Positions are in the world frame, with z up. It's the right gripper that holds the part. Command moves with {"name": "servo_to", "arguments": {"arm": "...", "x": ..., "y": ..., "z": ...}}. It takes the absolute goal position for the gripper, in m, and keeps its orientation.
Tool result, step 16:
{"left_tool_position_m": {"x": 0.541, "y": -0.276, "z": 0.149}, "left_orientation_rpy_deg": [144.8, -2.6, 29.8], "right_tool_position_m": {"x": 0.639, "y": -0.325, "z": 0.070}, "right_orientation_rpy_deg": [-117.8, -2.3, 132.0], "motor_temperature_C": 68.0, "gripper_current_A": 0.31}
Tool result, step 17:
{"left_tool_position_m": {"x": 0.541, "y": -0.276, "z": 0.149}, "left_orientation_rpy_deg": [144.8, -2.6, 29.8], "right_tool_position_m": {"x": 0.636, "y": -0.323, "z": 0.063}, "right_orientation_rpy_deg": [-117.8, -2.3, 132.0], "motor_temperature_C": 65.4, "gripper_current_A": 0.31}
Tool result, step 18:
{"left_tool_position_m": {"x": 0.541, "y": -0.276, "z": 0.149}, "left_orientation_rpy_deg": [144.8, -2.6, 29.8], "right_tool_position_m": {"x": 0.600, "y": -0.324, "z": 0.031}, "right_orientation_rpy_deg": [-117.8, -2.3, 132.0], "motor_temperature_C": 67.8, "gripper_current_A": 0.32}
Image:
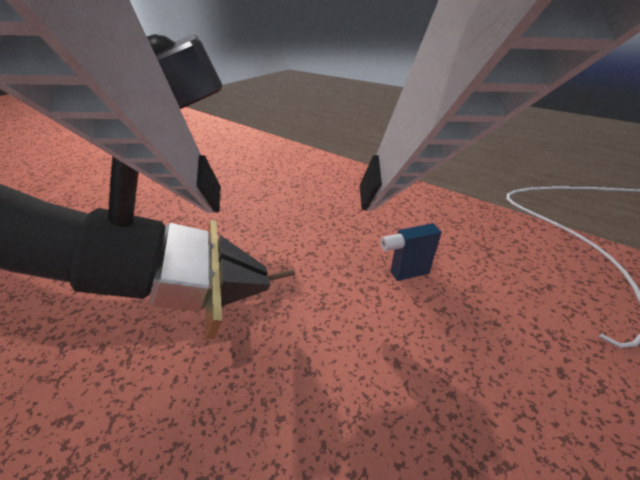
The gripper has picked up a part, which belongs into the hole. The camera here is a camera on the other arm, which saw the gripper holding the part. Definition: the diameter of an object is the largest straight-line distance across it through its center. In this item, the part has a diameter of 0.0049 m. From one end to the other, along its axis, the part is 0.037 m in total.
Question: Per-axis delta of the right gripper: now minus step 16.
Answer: {"x": -0.039, "y": 0.001, "z": -0.039}
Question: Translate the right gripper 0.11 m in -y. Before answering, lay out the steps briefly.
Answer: Now at {"x": 0.600, "y": -0.324, "z": 0.031}
Move by {"x": 0.000, "y": -0.110, "z": 0.000}
x: 0.600 + 0.000 = 0.600
y: -0.324 - 0.110 = -0.434
z: 0.031 + 0.000 = 0.031
Final answer: {"name": "servo_to", "arguments": {"arm": "right", "x": 0.600, "y": -0.434, "z": 0.031}}
